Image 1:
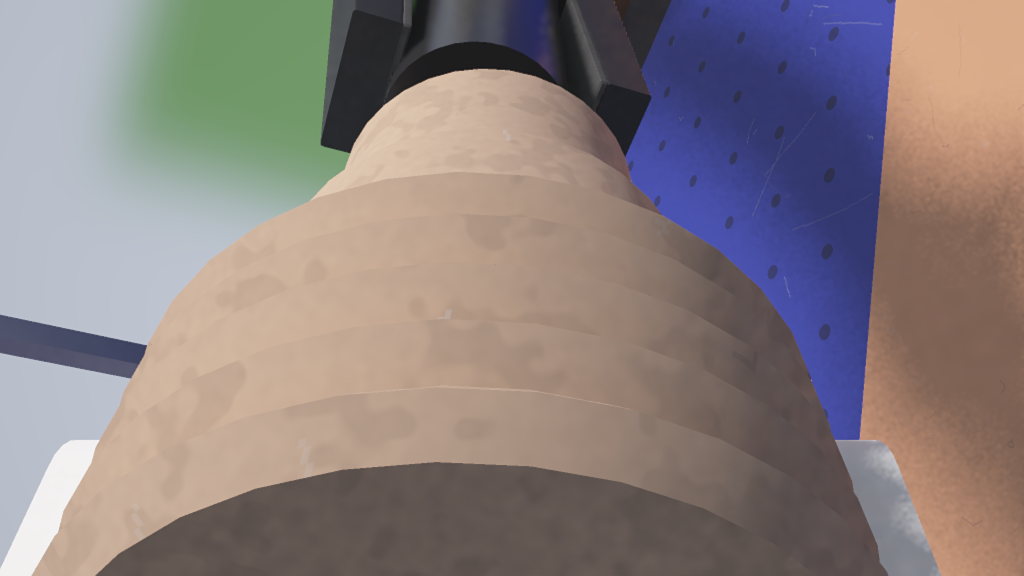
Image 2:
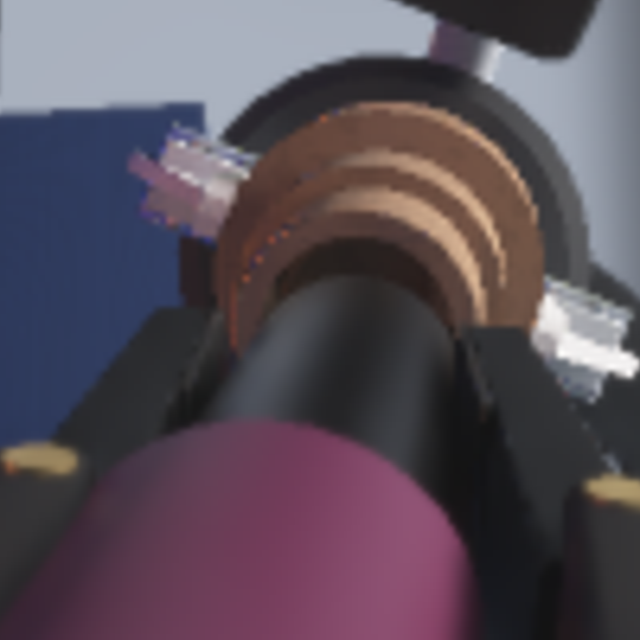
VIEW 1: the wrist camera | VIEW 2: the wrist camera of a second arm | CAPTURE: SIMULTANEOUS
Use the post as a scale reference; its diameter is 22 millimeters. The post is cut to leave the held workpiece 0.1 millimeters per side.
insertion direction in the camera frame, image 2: [-0.11, 0.20, -0.97]
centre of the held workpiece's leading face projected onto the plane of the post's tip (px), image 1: (490, 128)

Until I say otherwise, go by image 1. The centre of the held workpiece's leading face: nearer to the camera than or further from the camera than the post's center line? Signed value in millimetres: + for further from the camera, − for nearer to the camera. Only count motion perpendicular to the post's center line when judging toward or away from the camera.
-0.8
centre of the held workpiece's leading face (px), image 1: (487, 205)
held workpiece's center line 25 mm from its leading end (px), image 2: (372, 291)

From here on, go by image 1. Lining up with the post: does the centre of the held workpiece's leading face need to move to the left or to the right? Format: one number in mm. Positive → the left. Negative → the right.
1.6

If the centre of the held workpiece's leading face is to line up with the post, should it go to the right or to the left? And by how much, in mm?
left, 1.6 mm
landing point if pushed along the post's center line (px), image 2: (341, 367)
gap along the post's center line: 17.7 mm
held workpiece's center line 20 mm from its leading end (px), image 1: (482, 325)
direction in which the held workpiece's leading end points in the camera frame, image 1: [0.00, -0.57, 0.82]
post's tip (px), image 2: (353, 379)

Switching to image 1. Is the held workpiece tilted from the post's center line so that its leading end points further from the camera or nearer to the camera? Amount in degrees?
0°

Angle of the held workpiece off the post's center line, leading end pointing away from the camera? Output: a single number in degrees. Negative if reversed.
0
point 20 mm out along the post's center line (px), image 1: (470, 223)
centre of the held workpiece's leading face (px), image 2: (356, 331)
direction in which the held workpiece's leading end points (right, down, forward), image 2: [-0.11, 0.20, -0.97]
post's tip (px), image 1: (476, 134)

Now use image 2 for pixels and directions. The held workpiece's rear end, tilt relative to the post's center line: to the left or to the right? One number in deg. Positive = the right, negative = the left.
0

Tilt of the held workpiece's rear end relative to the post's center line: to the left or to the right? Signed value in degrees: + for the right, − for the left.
0
